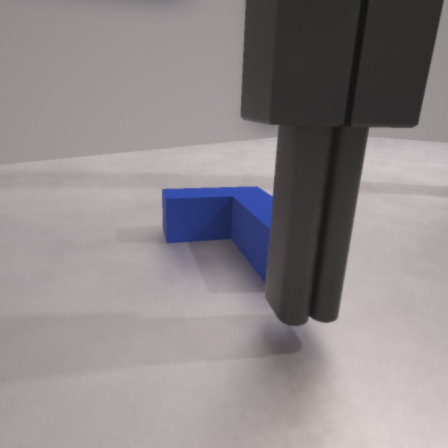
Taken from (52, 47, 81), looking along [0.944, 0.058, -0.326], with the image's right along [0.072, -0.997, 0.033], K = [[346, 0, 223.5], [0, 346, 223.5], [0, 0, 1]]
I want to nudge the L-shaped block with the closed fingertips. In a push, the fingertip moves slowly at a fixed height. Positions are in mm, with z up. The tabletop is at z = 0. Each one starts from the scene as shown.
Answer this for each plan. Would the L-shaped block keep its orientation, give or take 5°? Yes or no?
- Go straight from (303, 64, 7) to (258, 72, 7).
No
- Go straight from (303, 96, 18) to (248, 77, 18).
No
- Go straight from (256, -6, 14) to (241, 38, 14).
No
